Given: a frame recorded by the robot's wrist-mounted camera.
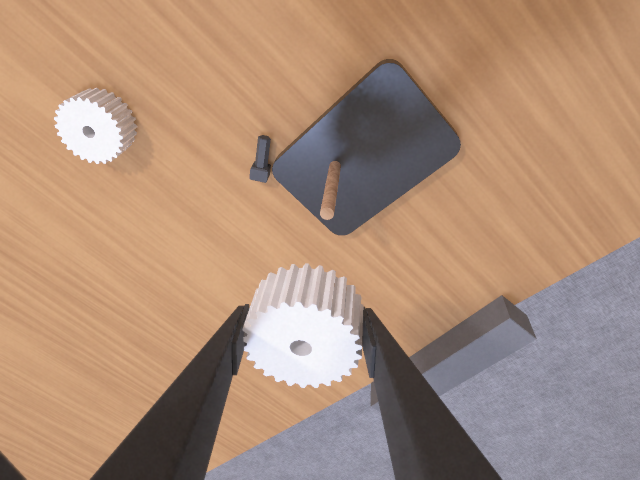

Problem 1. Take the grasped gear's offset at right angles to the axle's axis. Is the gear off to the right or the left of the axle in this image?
The left
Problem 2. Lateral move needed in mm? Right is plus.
1.0 mm
